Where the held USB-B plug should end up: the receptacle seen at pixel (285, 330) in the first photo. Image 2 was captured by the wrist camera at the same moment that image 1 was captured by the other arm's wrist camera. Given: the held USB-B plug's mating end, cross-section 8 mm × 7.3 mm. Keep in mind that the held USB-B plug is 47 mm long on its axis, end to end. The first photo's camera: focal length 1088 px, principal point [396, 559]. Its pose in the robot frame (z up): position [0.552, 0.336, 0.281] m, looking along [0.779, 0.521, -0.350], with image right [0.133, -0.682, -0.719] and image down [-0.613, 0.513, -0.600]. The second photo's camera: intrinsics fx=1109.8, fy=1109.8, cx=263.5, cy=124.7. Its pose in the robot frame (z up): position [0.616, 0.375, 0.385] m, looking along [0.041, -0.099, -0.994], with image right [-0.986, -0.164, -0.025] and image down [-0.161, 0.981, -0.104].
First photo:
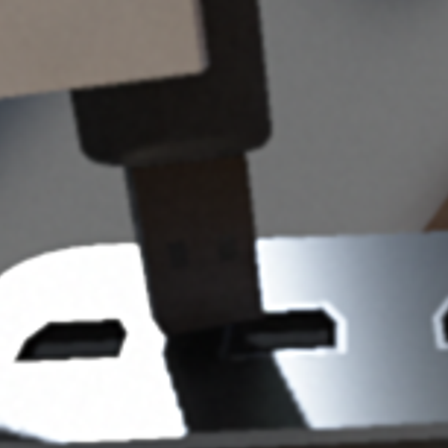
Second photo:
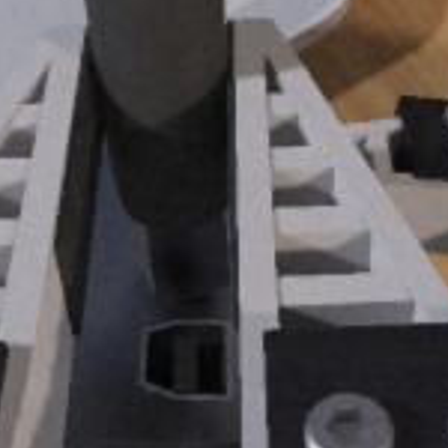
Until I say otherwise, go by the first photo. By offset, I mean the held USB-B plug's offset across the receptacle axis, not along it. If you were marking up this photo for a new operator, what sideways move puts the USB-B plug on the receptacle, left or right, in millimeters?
Right, 6.0 mm
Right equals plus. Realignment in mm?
6.0 mm
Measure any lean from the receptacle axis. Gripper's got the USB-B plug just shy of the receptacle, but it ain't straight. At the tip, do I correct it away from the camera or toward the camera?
Away
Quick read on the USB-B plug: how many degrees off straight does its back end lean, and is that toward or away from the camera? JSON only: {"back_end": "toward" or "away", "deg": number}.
{"back_end": "away", "deg": 7.1}
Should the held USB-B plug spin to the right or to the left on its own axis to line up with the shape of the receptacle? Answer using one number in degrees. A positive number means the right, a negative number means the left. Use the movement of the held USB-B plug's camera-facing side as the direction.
-19.5
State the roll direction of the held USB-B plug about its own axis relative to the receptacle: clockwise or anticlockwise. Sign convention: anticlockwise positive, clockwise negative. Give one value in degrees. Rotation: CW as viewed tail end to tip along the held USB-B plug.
19.5
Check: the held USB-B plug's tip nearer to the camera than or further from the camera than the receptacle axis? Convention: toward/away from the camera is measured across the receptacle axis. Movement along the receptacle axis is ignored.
further
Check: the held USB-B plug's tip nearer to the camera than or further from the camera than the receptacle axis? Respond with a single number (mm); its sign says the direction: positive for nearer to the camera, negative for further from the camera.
-1.4
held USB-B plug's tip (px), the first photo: [203, 315]
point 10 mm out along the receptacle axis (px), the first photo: [271, 200]
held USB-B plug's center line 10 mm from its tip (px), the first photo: [183, 179]
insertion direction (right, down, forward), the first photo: [0.03, 0.79, 0.61]
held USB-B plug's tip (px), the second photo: [182, 270]
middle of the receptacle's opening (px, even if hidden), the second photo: [189, 235]
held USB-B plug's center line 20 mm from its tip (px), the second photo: [166, 118]
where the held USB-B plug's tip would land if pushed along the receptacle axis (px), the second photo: [182, 278]
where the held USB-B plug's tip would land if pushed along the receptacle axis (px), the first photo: [205, 330]
